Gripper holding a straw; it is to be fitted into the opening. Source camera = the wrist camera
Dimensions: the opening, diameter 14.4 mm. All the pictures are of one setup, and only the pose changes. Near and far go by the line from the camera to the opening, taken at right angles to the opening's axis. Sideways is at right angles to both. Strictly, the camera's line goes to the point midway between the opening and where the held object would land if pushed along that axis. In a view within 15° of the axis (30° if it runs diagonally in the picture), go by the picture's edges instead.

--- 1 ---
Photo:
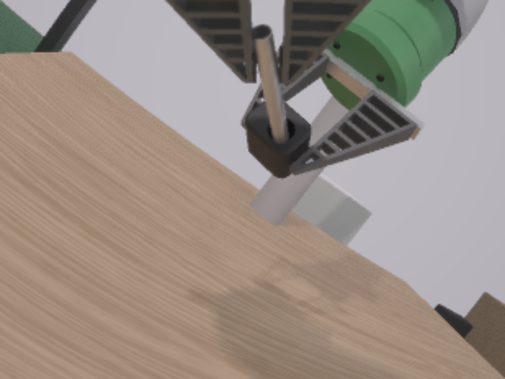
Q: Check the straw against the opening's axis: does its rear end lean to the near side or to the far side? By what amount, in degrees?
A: 0 degrees
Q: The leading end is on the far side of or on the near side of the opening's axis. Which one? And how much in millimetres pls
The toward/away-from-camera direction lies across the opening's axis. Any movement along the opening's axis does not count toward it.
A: Near side, 4.7 mm
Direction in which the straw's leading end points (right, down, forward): [0.11, 0.58, 0.81]

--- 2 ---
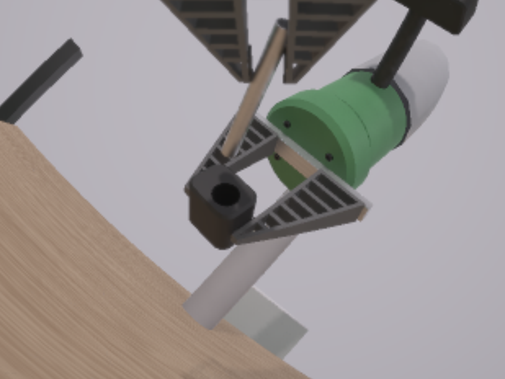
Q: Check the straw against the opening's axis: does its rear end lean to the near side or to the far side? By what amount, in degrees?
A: Near side, 3 degrees
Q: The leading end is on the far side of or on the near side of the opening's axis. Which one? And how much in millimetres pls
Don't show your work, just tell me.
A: Far side, 13.5 mm
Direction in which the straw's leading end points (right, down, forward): [-0.33, 0.70, 0.63]

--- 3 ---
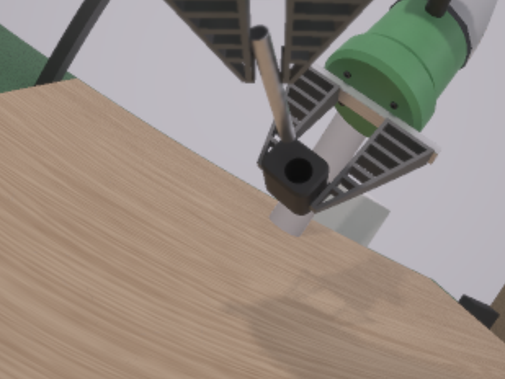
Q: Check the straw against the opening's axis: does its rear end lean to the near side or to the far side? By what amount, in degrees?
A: 0 degrees
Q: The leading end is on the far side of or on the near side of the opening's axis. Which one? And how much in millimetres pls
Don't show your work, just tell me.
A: Far side, 15.0 mm
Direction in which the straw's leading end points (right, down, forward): [0.17, 0.57, 0.80]

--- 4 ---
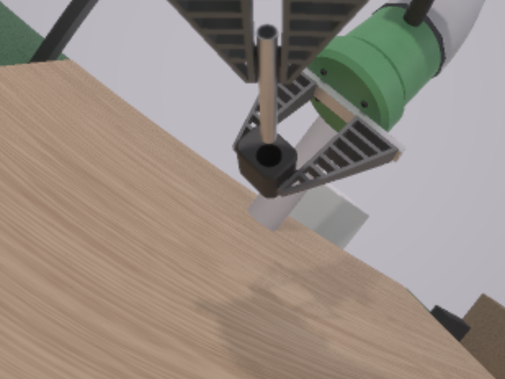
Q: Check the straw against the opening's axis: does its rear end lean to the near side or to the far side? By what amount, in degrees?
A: 0 degrees
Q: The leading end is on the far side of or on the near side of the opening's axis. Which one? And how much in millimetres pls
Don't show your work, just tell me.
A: 0.0 mm
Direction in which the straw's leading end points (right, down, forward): [0.01, 0.58, 0.82]

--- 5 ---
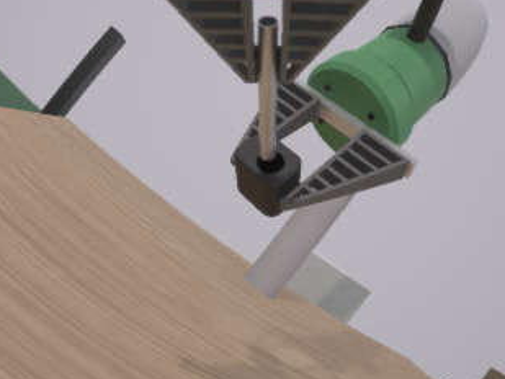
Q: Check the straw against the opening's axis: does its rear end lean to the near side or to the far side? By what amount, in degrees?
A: 0 degrees
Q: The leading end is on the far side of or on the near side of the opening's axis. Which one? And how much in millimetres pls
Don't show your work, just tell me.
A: Far side, 0.2 mm
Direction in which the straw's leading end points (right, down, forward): [-0.01, 0.73, 0.68]

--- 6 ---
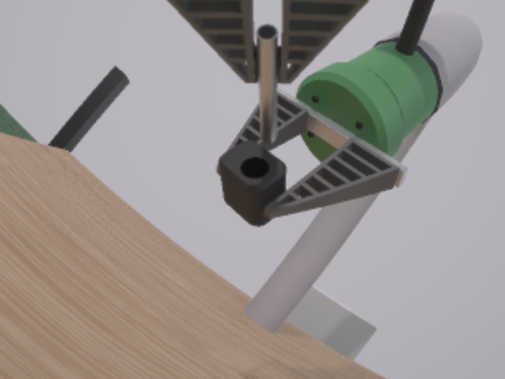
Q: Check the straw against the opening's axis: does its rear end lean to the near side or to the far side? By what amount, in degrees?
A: Near side, 18 degrees
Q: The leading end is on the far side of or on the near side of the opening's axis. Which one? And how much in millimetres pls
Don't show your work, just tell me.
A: Far side, 13.2 mm
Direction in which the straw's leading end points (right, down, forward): [0.01, 0.58, 0.82]

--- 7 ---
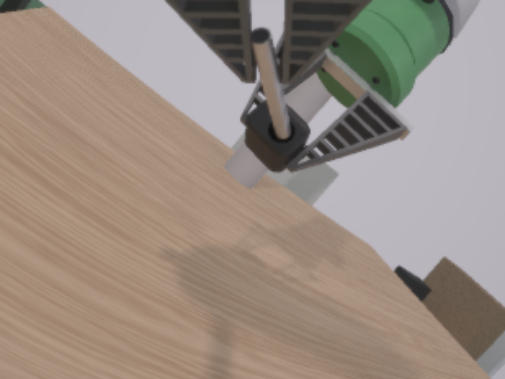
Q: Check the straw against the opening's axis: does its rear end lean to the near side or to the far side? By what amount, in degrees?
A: 0 degrees
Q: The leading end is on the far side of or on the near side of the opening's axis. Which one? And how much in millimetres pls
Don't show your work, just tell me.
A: Near side, 4.2 mm
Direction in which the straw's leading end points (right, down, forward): [0.13, 0.53, 0.84]

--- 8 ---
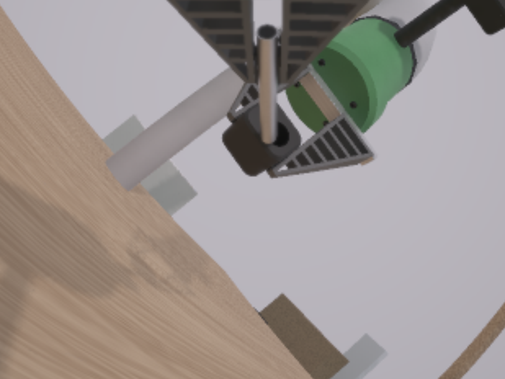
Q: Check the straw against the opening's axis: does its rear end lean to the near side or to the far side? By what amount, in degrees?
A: Near side, 19 degrees
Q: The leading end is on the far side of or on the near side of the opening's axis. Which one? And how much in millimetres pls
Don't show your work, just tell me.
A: Near side, 7.7 mm
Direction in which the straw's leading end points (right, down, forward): [0.01, 0.58, 0.82]
